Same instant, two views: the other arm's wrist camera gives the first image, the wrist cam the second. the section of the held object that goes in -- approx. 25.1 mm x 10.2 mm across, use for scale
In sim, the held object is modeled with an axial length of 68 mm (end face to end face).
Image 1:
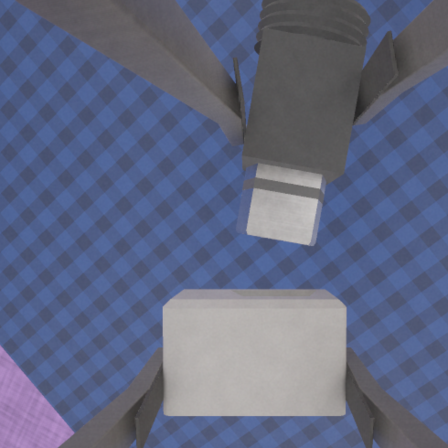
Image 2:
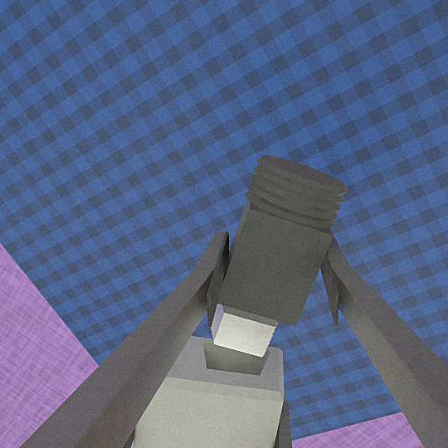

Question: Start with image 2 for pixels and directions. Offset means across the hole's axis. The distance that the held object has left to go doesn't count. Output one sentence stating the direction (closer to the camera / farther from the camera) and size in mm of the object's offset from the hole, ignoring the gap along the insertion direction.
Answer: The object is 10 mm closer to the camera.
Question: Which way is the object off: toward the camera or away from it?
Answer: Toward the camera, 10 mm.
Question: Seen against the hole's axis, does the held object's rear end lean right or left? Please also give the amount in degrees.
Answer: right, 10 degrees
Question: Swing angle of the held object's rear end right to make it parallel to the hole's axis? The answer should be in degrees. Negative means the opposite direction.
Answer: -10
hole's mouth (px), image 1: [274, 293]
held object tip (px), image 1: [276, 239]
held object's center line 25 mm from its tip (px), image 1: [291, 155]
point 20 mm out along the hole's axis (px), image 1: [274, 231]
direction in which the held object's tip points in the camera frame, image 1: [-0.17, 0.99, 0.02]
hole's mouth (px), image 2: [235, 358]
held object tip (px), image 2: [239, 340]
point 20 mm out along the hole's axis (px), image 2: [242, 315]
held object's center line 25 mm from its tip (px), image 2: [261, 282]
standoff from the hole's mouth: 17 mm
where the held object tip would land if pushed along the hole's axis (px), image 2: [232, 380]
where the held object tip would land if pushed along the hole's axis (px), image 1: [276, 297]
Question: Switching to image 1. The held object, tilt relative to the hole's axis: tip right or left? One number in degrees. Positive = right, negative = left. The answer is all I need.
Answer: -10
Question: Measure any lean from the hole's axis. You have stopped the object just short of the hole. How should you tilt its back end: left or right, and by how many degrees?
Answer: Left, 10°
